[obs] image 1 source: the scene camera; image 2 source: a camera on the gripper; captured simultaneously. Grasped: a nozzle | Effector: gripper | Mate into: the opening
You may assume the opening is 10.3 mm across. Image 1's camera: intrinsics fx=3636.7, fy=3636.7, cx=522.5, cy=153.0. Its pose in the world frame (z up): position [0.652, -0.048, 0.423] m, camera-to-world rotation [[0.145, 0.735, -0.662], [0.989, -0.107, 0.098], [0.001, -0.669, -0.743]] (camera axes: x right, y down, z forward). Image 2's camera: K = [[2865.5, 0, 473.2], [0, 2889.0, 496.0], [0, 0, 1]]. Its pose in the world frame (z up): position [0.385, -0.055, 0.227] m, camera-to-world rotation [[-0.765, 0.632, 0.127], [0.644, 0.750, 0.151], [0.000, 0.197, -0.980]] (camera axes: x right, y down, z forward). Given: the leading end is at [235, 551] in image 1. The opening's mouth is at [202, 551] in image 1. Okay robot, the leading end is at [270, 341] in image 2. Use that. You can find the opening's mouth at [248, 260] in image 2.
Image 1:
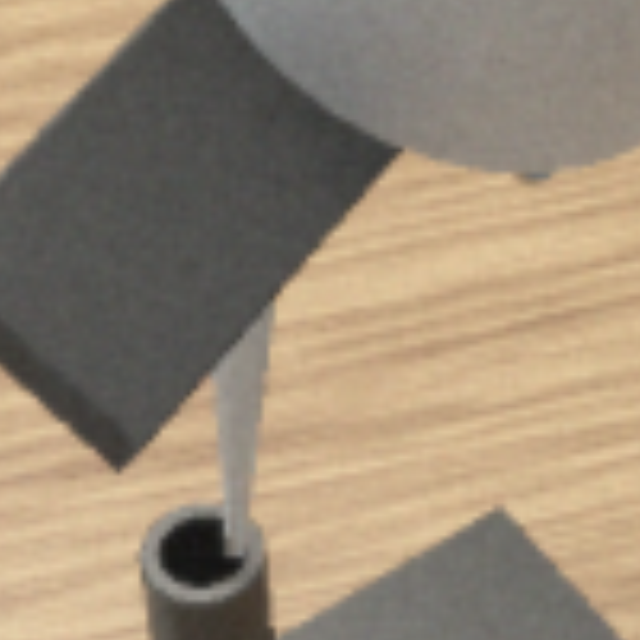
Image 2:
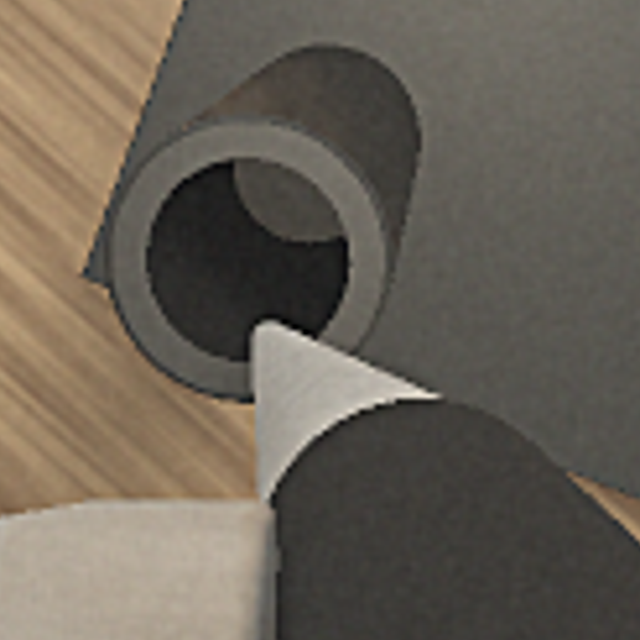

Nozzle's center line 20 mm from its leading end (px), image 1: [238, 425]
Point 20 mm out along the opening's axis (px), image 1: [190, 444]
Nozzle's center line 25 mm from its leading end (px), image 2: [320, 416]
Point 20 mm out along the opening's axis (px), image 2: [212, 315]
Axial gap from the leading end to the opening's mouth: 0.14 cm
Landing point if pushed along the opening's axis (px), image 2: [272, 337]
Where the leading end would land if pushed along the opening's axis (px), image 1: [236, 558]
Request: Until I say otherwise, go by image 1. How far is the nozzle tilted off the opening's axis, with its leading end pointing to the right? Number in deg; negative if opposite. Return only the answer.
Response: -4.8
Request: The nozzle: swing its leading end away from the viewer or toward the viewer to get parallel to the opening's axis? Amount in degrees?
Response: 7.5 degrees away
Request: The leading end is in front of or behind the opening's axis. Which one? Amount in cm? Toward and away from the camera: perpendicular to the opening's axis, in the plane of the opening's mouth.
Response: 0.16 cm in front
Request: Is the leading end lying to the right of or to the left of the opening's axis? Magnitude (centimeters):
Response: 0.37 cm right
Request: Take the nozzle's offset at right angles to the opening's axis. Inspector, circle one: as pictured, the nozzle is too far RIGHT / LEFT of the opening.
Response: Right
